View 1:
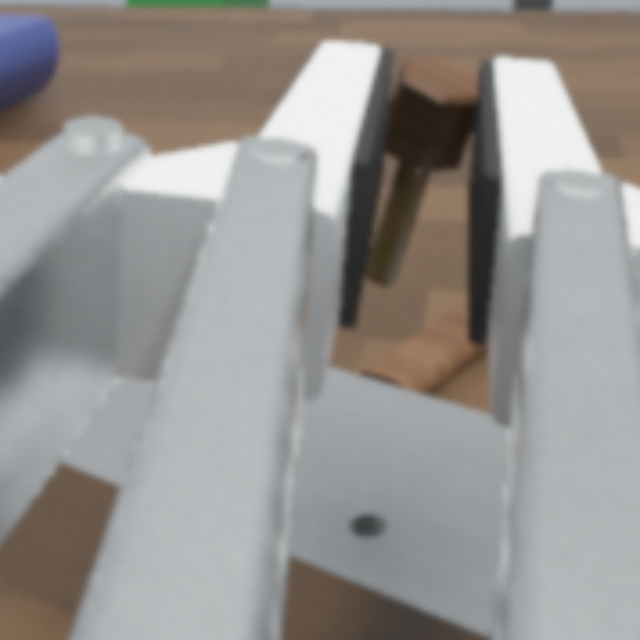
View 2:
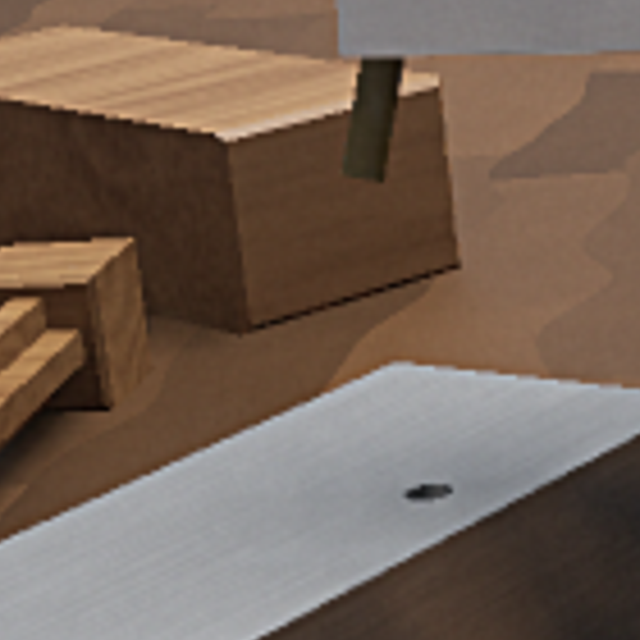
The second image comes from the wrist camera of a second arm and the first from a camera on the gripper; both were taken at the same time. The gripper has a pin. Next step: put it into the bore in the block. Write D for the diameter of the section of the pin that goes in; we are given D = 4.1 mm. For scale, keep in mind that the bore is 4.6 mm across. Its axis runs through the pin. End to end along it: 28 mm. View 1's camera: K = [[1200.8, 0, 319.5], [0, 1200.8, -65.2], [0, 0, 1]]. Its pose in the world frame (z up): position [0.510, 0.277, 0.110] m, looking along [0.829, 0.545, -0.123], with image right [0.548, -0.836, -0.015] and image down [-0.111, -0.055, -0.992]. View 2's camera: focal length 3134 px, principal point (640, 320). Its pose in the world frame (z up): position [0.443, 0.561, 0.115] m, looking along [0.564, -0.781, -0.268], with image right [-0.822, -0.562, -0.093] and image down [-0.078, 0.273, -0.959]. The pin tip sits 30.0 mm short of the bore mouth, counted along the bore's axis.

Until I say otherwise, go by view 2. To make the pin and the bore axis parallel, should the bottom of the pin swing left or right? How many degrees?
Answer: Right, 16°
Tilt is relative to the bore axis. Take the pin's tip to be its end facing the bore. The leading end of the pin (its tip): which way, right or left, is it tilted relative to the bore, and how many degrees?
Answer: Left, 16°
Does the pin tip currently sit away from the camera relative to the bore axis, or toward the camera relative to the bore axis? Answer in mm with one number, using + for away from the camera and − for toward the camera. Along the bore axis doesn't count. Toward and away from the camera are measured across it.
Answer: 2.3
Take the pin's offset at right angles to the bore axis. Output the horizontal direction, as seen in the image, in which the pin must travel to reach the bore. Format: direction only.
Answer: right
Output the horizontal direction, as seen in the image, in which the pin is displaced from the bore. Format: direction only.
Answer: left
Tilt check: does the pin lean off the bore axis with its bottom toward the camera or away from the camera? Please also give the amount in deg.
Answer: Toward, 13°
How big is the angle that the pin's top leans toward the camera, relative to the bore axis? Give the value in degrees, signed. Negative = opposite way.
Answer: -13
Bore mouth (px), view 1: (367, 526)
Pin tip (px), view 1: (380, 275)
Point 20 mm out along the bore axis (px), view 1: (366, 367)
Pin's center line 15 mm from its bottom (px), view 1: (413, 171)
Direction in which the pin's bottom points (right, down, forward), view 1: [-0.23, 0.90, 0.37]
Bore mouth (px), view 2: (428, 492)
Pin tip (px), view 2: (362, 179)
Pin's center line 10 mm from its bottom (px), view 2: (380, 71)
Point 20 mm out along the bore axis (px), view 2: (404, 287)
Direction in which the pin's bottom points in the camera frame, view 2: [-0.17, 0.99, 0.03]
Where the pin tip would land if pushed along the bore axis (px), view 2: (399, 488)
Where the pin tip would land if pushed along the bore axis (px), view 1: (382, 511)
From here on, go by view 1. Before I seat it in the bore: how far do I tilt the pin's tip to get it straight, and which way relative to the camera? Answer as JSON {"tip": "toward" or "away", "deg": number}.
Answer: {"tip": "toward", "deg": 15}
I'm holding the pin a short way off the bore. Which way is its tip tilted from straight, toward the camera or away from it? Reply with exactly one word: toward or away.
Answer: away
